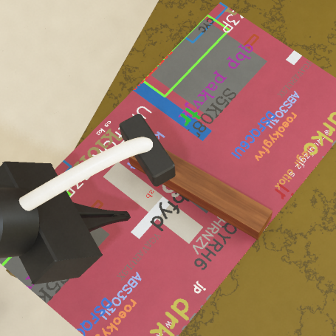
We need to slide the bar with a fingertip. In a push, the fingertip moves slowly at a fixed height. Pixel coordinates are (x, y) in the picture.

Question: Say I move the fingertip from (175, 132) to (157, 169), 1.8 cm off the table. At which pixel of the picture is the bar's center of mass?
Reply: (199, 187)

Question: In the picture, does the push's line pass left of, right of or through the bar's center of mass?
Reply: Left of it

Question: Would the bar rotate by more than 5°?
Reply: Yes.
